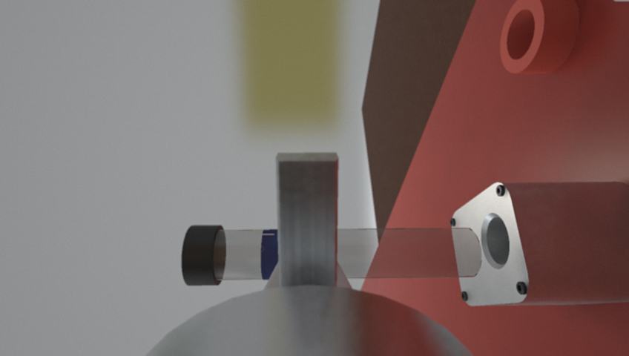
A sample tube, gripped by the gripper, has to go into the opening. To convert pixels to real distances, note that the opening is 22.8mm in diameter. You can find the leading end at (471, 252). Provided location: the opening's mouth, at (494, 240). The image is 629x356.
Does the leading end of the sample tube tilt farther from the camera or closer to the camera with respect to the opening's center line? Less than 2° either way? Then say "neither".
neither

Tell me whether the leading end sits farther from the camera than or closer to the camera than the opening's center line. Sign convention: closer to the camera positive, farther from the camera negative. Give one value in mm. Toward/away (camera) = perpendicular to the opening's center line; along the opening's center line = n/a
11.2

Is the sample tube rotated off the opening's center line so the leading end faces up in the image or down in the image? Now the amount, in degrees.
0°

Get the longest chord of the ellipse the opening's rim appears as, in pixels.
48 px

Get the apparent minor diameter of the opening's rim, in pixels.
24 px

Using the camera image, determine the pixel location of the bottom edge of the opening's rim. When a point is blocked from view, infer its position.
(496, 264)

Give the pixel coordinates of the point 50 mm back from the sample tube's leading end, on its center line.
(360, 253)

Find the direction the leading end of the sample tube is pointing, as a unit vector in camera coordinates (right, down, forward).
[1.00, -0.01, 0.02]

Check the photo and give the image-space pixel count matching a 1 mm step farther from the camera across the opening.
1.0

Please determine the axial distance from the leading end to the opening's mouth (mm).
16.6 mm

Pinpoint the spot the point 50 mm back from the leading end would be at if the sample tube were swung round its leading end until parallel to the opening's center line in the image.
(360, 253)

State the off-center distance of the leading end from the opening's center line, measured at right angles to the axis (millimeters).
12.3 mm
